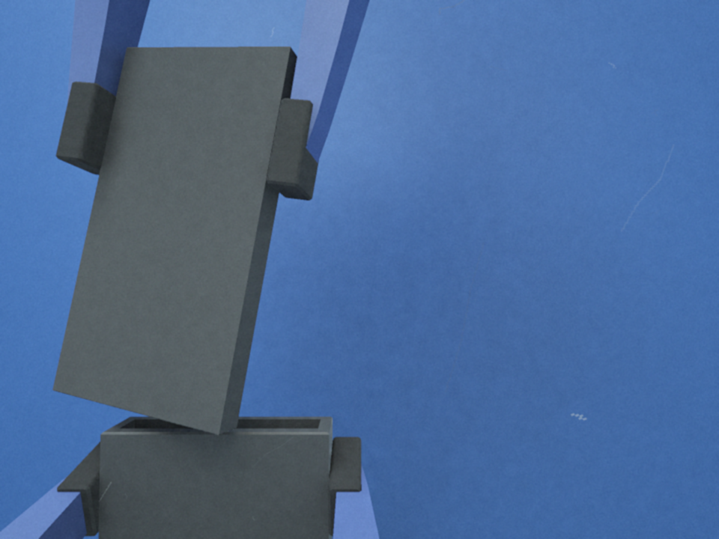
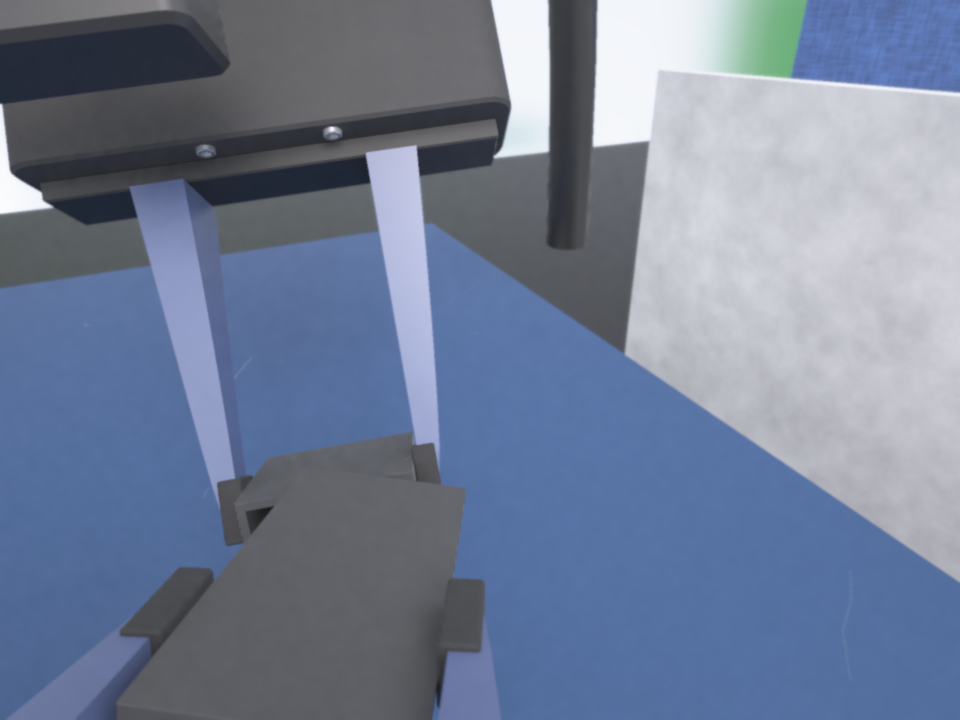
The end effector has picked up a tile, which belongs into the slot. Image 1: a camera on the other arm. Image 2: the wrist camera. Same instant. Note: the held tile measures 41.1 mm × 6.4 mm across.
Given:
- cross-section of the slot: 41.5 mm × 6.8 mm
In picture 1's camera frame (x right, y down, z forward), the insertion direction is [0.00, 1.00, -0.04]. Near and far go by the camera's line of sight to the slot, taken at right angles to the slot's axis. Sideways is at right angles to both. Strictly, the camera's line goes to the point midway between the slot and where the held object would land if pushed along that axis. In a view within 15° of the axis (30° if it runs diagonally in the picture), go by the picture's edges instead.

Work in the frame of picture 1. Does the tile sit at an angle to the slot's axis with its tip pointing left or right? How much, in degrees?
10° left

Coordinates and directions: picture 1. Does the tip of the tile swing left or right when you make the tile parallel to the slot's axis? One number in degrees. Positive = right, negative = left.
10

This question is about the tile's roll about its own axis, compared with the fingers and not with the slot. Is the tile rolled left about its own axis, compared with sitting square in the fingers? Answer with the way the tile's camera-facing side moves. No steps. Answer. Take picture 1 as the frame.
Yes

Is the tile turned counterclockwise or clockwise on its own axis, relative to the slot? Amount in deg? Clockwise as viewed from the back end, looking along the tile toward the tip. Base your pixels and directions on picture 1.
16° clockwise
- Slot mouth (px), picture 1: (223, 423)
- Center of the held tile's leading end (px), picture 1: (141, 409)
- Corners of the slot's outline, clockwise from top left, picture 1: (118, 428), (134, 419), (320, 419), (318, 428)
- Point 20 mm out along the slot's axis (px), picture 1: (224, 330)
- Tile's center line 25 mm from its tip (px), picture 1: (165, 290)
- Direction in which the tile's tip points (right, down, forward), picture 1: [-0.16, 0.98, -0.08]
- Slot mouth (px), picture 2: (328, 508)
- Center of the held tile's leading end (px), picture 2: (385, 488)
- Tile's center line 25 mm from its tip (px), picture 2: (362, 538)
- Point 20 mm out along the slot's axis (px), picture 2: (316, 542)
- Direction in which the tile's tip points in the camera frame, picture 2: [0.04, -0.23, 0.97]
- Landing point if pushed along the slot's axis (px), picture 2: (385, 482)
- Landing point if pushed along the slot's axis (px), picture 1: (141, 429)

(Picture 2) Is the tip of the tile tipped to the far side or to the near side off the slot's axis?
Near side

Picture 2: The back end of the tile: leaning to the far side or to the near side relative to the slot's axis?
Far side
